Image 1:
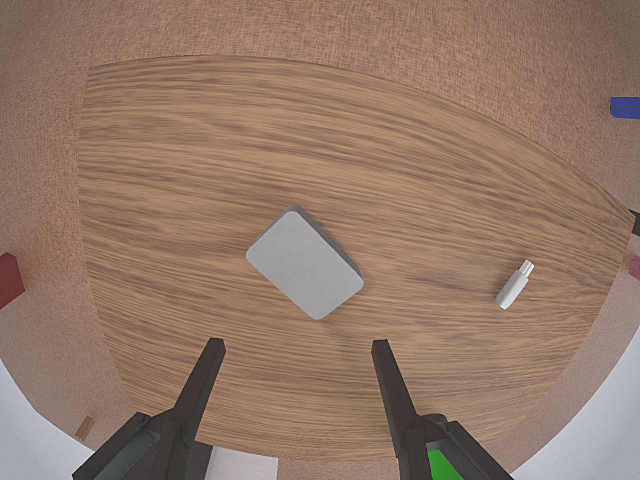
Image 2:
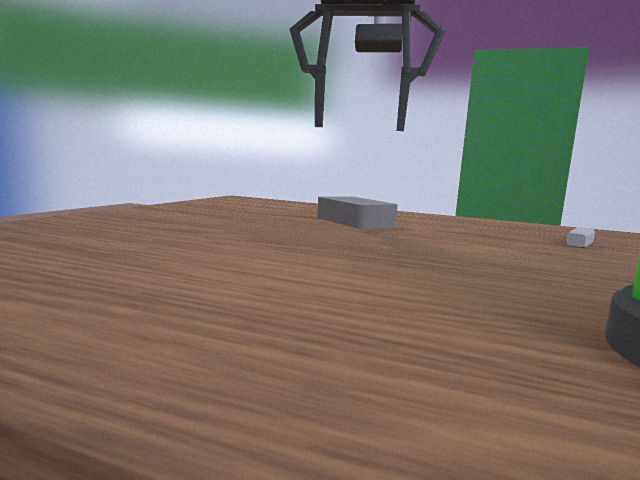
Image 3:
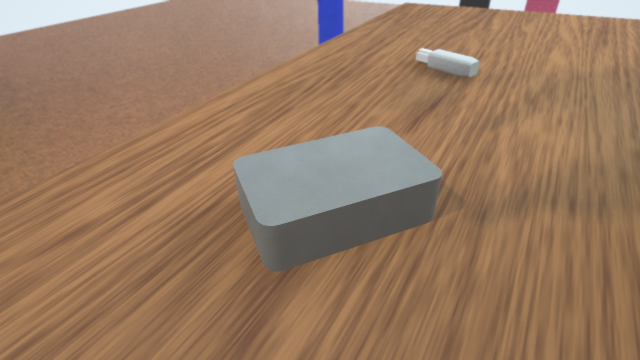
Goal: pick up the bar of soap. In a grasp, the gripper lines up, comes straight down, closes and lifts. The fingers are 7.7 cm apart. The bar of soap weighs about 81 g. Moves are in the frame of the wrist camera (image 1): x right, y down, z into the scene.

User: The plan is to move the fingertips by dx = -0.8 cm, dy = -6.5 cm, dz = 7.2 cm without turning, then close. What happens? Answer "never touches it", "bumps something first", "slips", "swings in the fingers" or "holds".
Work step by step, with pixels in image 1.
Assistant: Open fingertips: (244, 227) and (344, 226)
Their height above the table: 0.9 cm
Way in: clear.
The fingers overlap it by 1.5 cm from their tips.
They meet a corner or a slope.
That's too steep for friction to hold.
Answer: slips

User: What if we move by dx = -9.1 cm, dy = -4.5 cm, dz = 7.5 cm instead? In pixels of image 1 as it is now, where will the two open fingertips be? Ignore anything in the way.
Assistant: (157, 251) and (238, 252)

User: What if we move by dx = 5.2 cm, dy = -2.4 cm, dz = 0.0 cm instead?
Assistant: (323, 304) and (464, 296)

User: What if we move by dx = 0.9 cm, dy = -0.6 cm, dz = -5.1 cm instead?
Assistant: (200, 383) and (425, 382)

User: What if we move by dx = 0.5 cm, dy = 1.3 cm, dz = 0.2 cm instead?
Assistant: (237, 366) and (379, 366)

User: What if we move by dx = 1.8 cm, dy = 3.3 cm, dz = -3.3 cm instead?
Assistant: (248, 437) and (417, 430)

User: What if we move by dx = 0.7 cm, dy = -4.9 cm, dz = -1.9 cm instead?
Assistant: (217, 254) and (399, 253)

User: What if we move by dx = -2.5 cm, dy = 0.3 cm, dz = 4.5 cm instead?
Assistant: (213, 323) and (321, 326)
